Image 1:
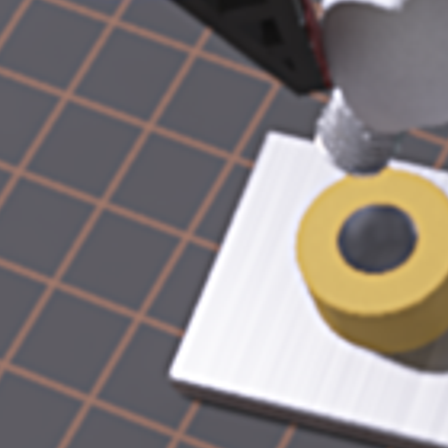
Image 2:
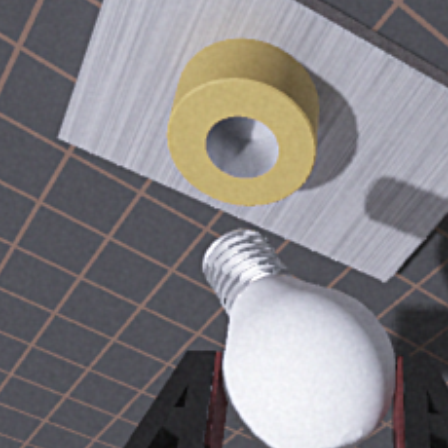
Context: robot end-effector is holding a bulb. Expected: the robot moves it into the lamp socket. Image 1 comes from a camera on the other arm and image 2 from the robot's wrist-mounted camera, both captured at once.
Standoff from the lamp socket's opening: 27.1 mm
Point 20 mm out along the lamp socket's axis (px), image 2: (230, 222)
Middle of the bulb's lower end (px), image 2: (234, 256)
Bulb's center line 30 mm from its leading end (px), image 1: (422, 17)
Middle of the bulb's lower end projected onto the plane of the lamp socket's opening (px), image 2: (249, 153)
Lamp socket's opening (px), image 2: (241, 148)

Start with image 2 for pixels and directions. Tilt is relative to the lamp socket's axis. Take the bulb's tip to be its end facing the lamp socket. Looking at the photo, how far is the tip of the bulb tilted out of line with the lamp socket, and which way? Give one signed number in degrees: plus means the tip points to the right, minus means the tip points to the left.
-29.1°

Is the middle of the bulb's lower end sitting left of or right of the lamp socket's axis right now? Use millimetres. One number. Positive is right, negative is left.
1.5

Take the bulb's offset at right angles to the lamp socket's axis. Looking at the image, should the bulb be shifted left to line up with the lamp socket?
Yes
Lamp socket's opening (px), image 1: (377, 238)
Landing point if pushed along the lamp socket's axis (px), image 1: (386, 242)
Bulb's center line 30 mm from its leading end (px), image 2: (319, 388)
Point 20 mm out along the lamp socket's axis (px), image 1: (352, 169)
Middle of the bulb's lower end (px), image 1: (353, 146)

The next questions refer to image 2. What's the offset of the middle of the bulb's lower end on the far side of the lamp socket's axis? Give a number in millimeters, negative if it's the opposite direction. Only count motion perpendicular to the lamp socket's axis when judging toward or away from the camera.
0.7
